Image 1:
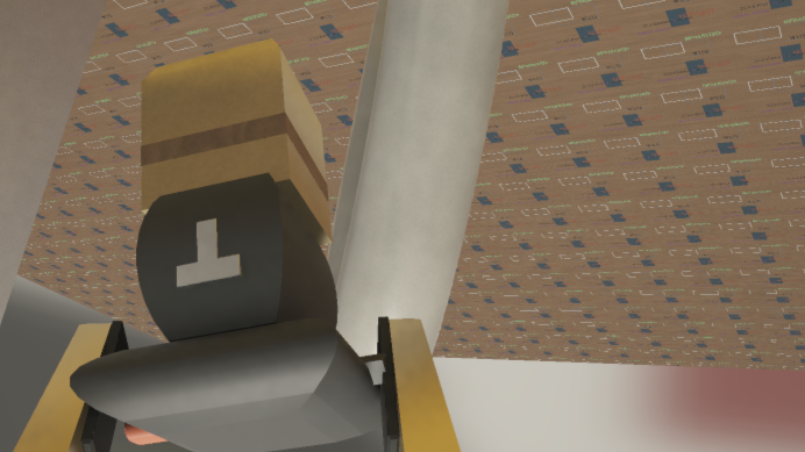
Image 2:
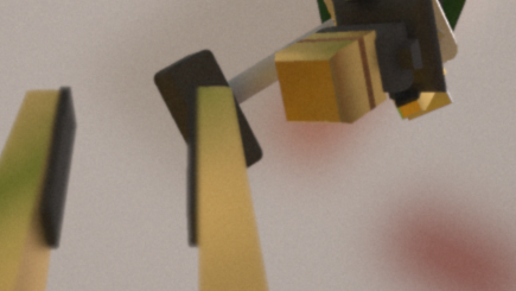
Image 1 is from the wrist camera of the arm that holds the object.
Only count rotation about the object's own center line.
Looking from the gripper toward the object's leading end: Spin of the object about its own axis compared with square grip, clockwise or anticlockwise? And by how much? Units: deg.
Anticlockwise, 15 deg
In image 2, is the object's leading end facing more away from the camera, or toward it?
Toward
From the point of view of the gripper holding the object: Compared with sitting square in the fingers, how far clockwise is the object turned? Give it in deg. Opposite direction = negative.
-15
